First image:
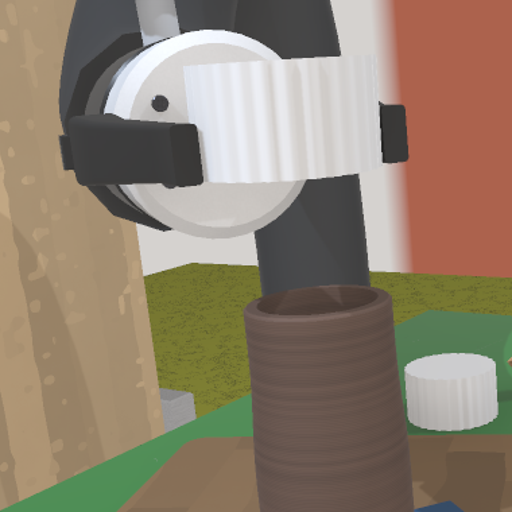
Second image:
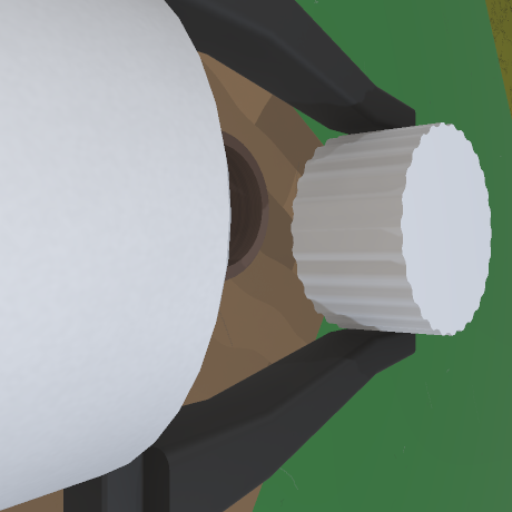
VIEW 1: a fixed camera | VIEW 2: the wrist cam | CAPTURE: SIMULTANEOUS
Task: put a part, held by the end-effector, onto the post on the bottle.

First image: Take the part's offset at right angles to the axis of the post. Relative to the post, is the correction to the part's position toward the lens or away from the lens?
Away from the lens

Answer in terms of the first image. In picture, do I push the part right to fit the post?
Yes

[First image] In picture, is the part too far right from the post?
No

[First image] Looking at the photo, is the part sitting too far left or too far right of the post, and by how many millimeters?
Too far left, 3.8 mm
